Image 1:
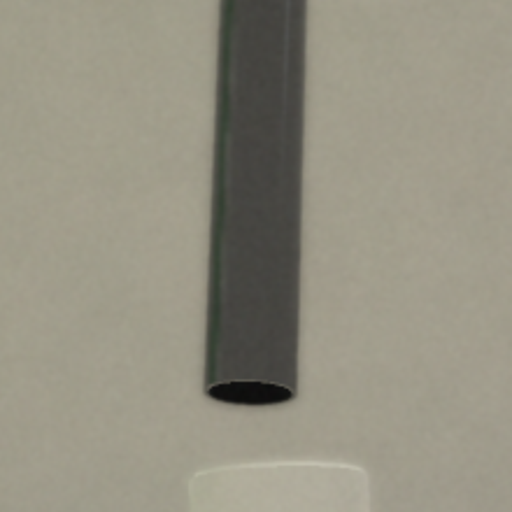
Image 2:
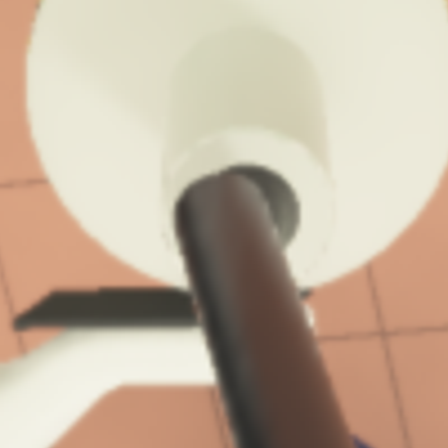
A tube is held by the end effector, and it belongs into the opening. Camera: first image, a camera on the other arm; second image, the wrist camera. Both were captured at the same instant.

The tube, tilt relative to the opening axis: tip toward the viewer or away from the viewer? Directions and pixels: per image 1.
toward
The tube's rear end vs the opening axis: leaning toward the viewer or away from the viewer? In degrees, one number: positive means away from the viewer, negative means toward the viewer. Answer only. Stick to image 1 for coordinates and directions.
6
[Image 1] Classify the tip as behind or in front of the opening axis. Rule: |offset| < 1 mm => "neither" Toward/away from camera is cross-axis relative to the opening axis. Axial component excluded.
in front
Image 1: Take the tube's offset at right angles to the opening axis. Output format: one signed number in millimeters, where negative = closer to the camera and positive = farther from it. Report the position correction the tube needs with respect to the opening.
1.6
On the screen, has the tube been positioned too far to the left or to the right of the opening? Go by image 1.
It has been positioned too far to the left.
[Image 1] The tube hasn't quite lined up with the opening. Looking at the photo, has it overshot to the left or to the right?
It has overshot to the left.
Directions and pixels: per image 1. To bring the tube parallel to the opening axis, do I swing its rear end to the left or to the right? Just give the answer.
left
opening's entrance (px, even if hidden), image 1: (278, 473)
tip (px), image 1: (250, 393)
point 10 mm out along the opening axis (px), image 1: (274, 342)
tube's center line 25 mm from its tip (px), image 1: (260, 85)
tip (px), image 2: (220, 218)
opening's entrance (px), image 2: (247, 214)
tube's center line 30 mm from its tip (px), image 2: (270, 374)
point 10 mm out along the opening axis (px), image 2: (248, 256)
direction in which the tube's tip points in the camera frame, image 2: [-0.17, -0.43, 0.89]
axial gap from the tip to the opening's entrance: 5.8 mm
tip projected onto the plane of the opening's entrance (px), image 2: (221, 195)
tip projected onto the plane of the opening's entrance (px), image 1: (252, 471)
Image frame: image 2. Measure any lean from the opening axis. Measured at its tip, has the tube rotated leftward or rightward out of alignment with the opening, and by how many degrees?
Leftward, 6°
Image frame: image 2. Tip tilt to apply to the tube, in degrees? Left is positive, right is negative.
-6°
